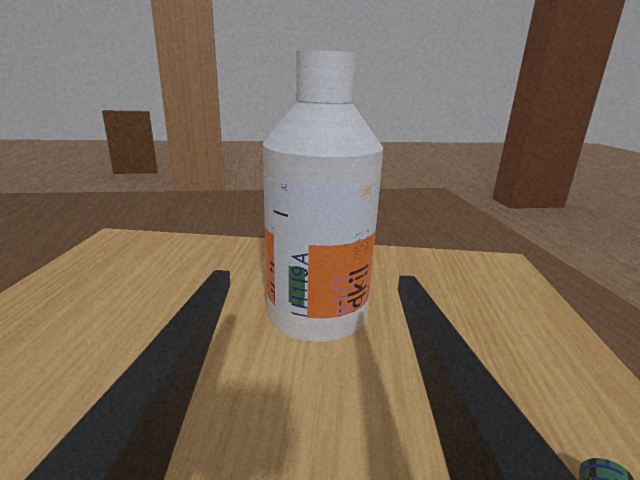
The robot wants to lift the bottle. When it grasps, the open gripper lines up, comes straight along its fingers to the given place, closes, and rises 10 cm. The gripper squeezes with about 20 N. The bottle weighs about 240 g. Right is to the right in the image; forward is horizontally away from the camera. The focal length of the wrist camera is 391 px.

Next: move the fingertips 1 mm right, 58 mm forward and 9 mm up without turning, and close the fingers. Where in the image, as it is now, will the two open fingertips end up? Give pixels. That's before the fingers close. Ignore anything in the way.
(255, 207) and (382, 211)

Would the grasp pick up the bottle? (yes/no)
yes

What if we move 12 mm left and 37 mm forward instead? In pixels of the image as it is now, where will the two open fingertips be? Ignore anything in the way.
(221, 239) and (359, 243)
